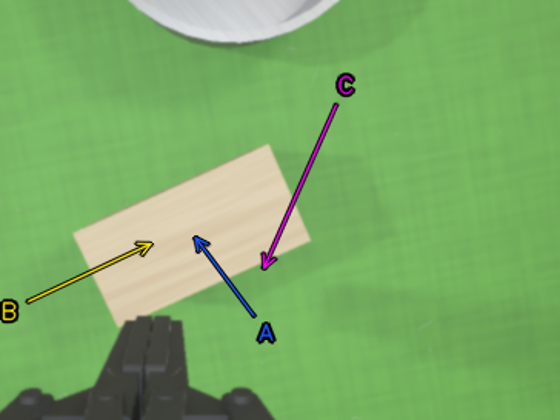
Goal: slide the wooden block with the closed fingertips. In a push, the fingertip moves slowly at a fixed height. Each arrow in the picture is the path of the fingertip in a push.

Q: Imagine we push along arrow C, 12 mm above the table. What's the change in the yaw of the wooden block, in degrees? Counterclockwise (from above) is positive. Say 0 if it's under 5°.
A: -37
